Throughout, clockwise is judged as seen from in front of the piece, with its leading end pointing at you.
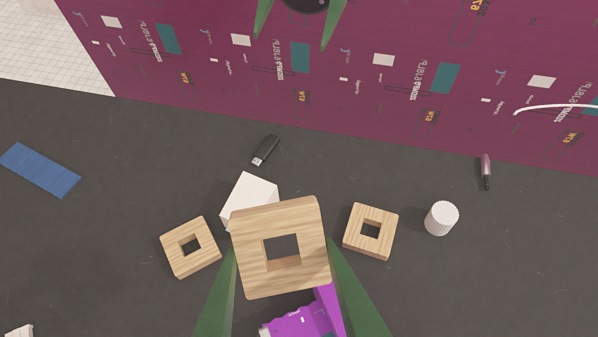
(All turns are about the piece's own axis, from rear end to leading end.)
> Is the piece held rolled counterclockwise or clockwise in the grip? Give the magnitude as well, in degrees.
Clockwise, 7 degrees

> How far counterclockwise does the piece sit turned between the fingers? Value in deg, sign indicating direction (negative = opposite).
-7
